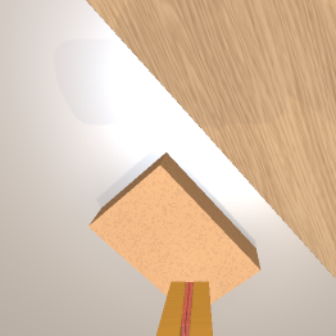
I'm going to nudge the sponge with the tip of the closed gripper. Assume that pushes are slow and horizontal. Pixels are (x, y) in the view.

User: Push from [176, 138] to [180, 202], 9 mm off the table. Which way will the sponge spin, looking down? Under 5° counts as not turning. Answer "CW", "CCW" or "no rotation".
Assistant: CCW
